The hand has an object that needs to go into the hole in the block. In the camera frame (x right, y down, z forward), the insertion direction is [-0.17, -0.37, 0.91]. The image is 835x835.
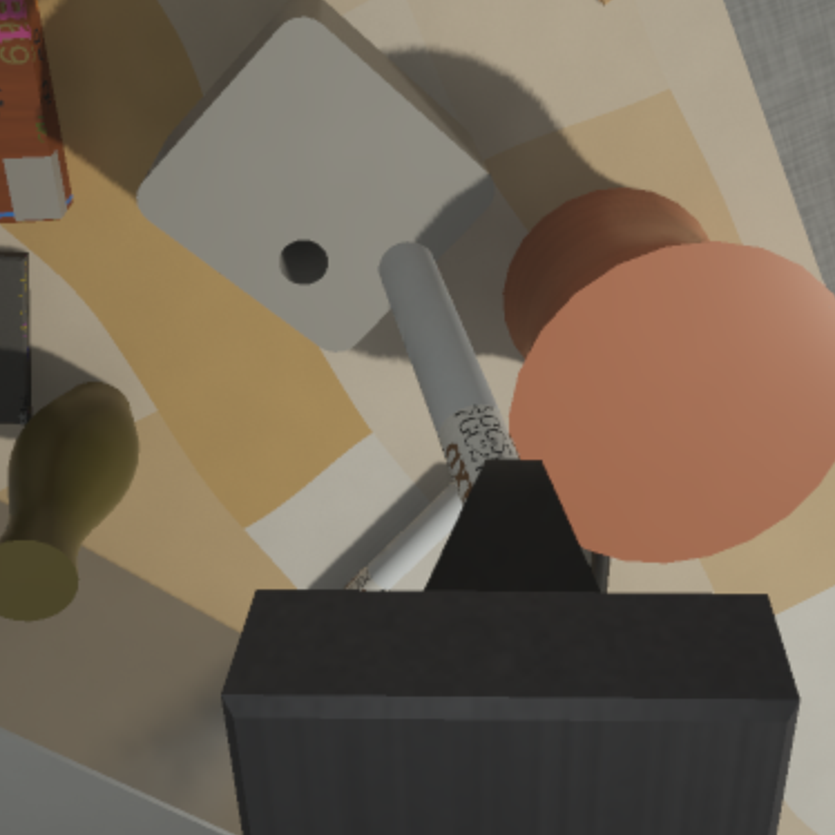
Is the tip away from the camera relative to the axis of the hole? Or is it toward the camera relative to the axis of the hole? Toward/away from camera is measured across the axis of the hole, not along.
Toward
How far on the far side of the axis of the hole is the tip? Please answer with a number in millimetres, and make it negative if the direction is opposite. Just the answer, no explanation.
-16.4
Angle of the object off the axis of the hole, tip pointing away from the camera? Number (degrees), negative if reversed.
-17
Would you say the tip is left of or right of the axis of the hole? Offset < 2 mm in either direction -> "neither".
Right
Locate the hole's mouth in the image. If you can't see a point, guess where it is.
(303, 262)
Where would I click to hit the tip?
(404, 261)
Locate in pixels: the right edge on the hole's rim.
(328, 261)
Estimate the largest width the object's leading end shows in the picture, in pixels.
51
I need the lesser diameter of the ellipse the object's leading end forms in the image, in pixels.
38
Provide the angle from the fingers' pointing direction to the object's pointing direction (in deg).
24
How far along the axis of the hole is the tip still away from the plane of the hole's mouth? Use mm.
43.1 mm
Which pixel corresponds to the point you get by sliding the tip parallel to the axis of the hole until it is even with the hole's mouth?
(389, 179)
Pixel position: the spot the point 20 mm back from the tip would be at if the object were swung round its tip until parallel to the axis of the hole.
(414, 315)
